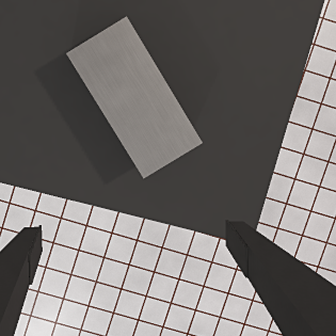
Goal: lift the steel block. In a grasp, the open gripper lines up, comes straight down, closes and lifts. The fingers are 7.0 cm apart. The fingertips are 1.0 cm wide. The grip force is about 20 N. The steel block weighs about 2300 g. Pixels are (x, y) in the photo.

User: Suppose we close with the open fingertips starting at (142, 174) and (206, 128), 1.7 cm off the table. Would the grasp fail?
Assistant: Yes
